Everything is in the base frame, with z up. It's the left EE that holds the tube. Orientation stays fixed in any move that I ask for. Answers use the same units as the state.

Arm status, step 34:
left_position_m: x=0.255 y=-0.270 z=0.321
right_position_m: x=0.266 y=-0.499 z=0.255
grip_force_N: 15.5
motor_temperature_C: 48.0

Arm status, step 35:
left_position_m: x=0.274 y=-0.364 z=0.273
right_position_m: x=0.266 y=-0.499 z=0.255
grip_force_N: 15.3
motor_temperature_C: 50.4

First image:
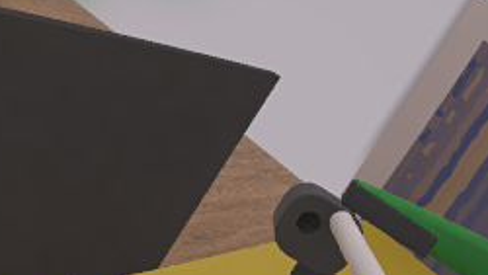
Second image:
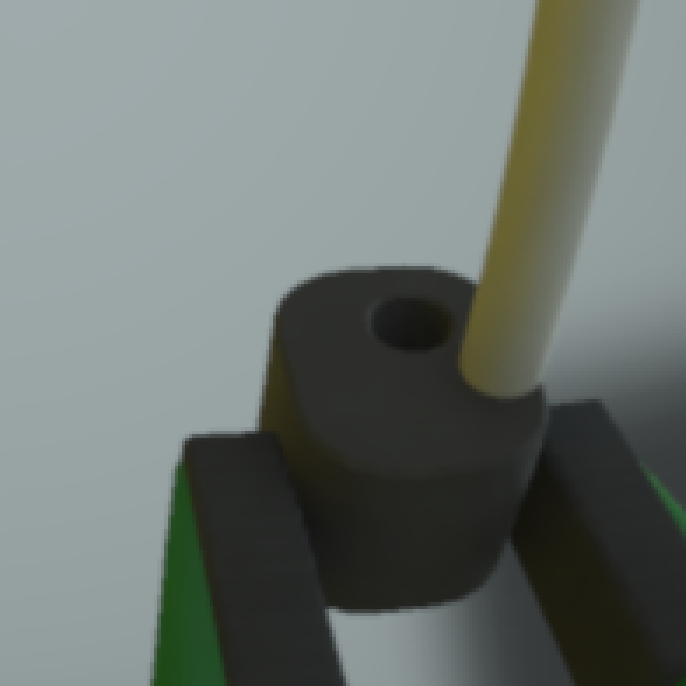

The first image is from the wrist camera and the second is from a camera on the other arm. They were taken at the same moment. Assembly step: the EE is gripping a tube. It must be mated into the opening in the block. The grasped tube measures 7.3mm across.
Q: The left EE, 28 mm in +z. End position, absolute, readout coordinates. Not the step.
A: x=0.274 y=-0.364 z=0.301
